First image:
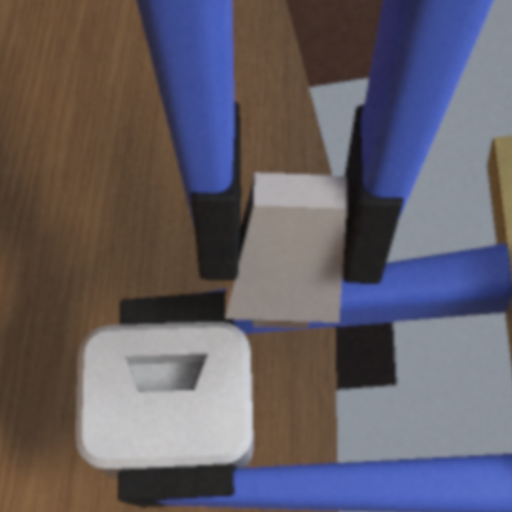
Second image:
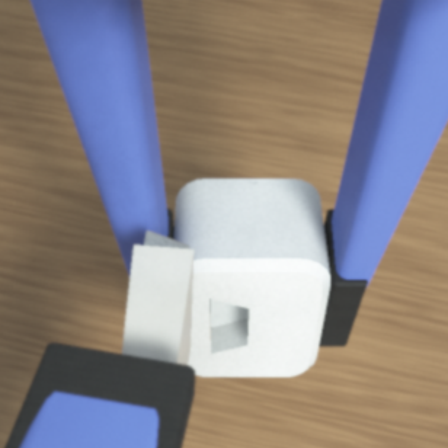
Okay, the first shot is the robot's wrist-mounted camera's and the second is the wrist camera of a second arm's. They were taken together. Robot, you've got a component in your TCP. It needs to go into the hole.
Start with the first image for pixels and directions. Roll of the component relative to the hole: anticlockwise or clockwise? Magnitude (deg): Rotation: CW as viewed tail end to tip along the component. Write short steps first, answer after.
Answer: Across its tip, its midline runs from [243, 311] to [317, 313]
Matched to the hole, that would run from [243, 313] to [316, 311]
So it's rolled about 3° clockwise
Answer: clockwise, 3 deg
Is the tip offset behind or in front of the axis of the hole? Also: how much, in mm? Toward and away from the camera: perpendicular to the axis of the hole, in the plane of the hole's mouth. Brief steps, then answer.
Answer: The first image: tip at [280, 312], hole at [166, 372]
The second image: tip at [169, 267], hole at [229, 327]
Let g be the gap along the axis, d the offset away from the first image's camera, and s the offset to the right in the first image
s ≈ 25.1 mm
In the first image it looks 2.1 mm out along the axis: 0.25 g + 0.93 d - 0.27 s = 2.1
In the second image it looks -10.0 mm out along the axis: 0.77 g + 0.06 d - 0.64 s = -10.0
Solving: g = 7.3 mm, d = 7.6 mm
Answer: behind, 7.6 mm
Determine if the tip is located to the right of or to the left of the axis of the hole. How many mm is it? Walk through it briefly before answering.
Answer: Tip at [280, 312], hole at [166, 372]
Gap along the axis ≈ 7.1 mm
Pushed straight in, it lands at [279, 322]
Its miss has a component of 118.8 px to the right
Scale that way ≈ 4.74 px/mm
Offset = 118.8 / 4.74 = 25.1 mm
Answer: right, 25.1 mm
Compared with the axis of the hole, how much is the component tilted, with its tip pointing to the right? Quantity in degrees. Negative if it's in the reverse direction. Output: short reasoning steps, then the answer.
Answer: Tip at [280, 312]
50 mm back along its center line: [299, 198]
If it were straight, that would be at [289, 212]
The difference has a component of 12.0 px to the right
At about 6.64 px/mm, that's 12.0 / 6.64 = 1.8 mm
Its tail end leans asin(1.8 / 50) = 2° that way, so its tip points to the left
Answer: -2
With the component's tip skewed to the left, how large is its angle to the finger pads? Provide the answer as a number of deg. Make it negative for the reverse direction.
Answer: +1
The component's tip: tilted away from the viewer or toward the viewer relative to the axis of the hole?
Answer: toward
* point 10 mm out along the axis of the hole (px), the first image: [161, 361]
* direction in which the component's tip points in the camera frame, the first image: [-0.04, 0.33, 0.94]
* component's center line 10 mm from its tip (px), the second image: [163, 312]
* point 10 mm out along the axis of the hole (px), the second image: [229, 367]
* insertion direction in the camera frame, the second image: [0.00, -0.82, 0.57]
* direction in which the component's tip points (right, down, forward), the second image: [0.05, -0.80, 0.59]
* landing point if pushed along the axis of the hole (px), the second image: [171, 238]
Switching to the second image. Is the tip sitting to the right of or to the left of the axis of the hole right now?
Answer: left
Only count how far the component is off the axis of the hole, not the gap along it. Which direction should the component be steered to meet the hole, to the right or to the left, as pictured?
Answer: It should be steered to the right.
